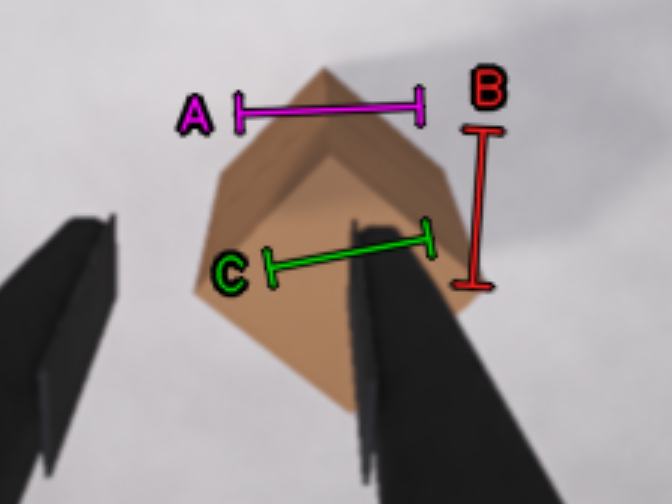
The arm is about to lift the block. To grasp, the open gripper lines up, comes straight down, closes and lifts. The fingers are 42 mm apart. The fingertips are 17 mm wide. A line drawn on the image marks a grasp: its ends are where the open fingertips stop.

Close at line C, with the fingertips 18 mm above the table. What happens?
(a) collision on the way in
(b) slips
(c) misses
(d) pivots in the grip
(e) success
a
